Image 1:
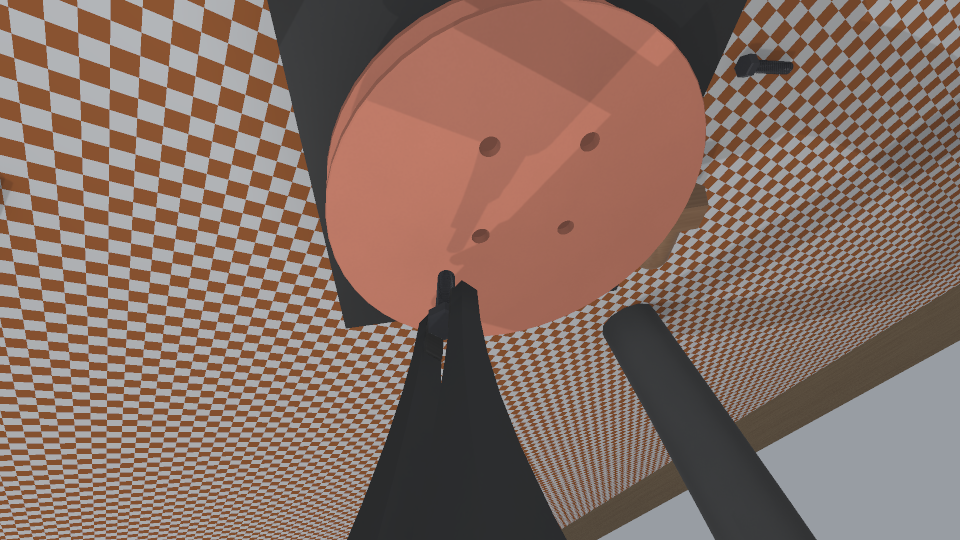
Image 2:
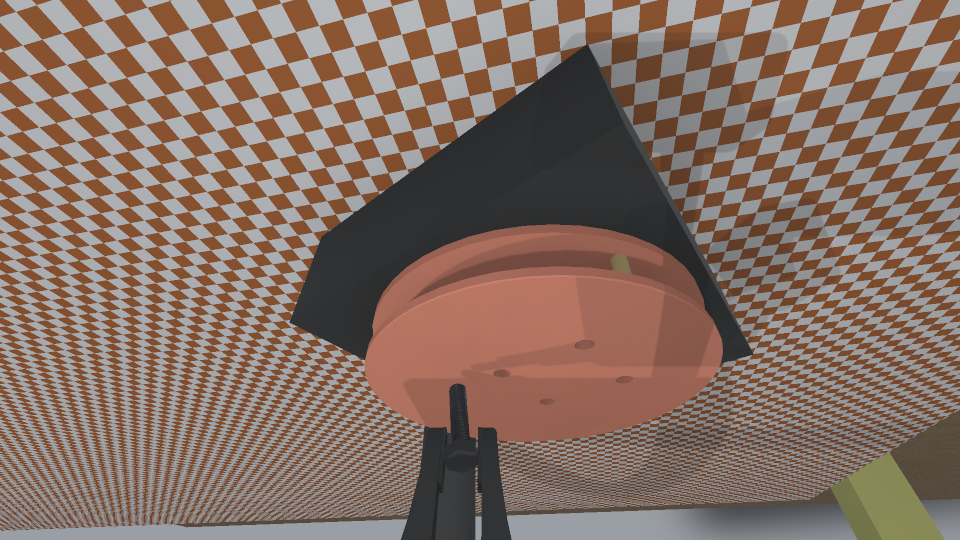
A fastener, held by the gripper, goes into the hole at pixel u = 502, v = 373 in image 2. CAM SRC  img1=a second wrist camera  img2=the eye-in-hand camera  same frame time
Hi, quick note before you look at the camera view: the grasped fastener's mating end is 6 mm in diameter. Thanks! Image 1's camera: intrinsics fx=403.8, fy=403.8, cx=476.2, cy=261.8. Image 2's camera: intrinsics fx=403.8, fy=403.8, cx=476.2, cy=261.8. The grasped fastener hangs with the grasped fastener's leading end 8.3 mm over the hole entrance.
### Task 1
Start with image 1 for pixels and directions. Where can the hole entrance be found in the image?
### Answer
(480, 236)
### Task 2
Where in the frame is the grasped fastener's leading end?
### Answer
(446, 277)
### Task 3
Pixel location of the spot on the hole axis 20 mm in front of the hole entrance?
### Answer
(496, 276)
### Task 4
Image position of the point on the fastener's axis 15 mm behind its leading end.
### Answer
(445, 300)
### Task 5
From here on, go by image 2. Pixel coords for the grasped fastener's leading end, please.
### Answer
(457, 389)
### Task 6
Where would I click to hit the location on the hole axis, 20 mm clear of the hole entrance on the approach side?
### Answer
(504, 428)
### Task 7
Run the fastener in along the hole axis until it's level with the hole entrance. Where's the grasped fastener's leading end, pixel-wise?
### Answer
(458, 367)
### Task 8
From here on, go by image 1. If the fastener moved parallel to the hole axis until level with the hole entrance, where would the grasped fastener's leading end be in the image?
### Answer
(441, 260)
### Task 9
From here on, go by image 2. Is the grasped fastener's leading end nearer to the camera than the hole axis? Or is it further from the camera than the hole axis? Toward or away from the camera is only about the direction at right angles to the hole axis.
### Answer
nearer
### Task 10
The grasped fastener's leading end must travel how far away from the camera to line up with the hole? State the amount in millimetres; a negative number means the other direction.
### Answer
4.7
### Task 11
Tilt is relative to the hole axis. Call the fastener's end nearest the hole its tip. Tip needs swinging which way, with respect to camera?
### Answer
Toward the camera.
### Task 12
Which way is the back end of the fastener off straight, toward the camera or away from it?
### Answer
Toward the camera, by 19°.
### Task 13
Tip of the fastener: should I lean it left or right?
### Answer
Right.
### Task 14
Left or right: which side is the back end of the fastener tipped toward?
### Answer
Right
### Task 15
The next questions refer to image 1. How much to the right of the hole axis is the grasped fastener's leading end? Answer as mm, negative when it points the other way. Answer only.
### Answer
-15.6
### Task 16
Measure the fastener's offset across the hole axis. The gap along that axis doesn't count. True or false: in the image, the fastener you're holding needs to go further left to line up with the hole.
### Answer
False
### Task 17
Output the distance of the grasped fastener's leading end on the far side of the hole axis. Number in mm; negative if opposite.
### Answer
5.6
